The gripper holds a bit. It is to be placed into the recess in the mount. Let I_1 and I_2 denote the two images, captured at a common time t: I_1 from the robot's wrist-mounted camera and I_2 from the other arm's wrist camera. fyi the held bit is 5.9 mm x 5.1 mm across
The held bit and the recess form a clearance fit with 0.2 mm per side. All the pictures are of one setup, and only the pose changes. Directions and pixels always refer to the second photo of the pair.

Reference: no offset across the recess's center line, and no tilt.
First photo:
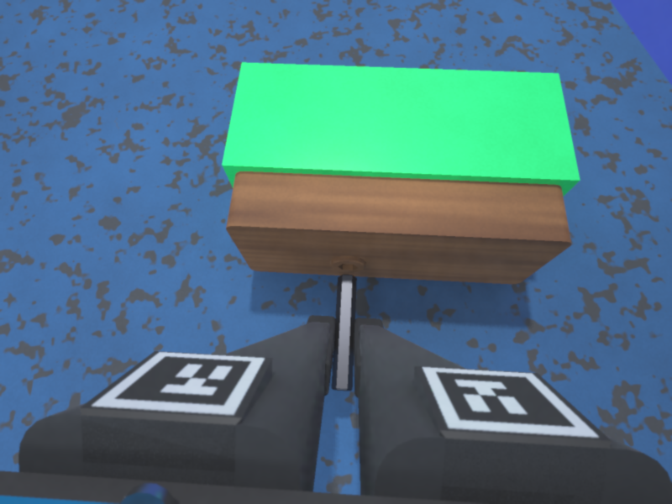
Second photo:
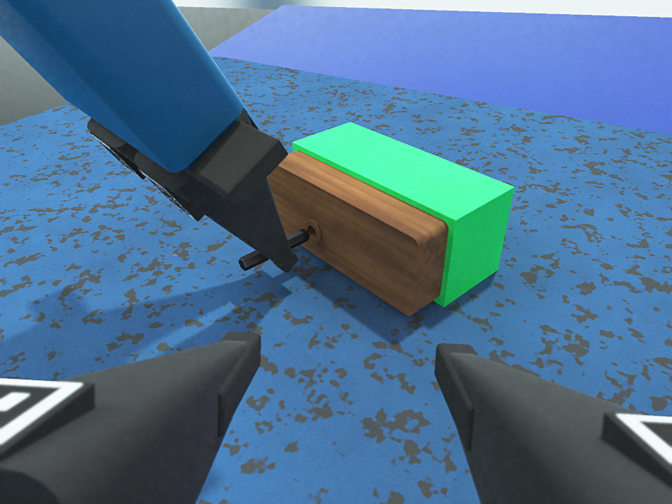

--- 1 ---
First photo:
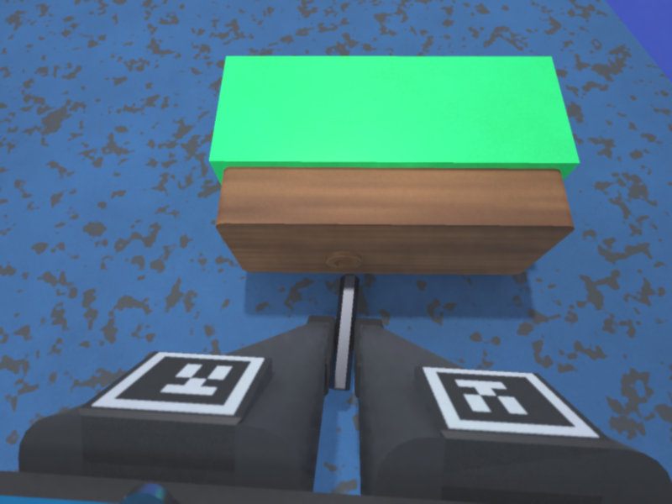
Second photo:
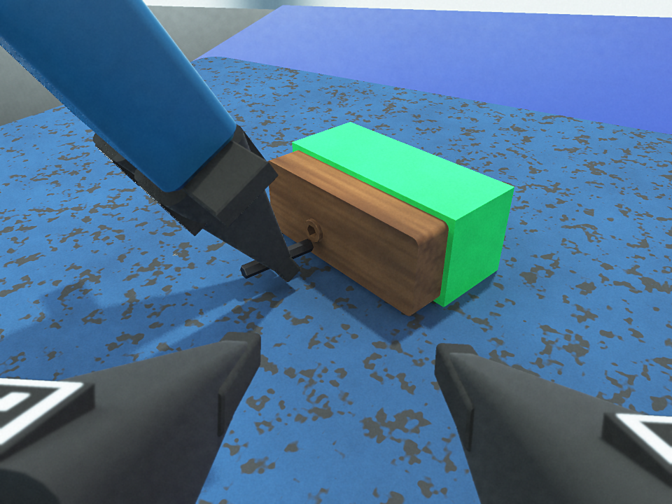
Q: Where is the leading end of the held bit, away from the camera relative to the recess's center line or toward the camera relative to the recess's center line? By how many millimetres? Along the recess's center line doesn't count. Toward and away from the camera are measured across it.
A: Away, 1.6 mm
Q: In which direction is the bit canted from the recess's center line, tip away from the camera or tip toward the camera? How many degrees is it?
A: Toward, 4.1°
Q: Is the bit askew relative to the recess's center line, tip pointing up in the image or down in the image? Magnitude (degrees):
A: Down, 3.2°
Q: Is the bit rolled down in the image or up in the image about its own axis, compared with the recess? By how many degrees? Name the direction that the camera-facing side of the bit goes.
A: 0.0°
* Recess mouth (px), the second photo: [311, 231]
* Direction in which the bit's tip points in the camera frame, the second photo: [0.80, -0.35, 0.48]
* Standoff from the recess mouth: 2.6 mm
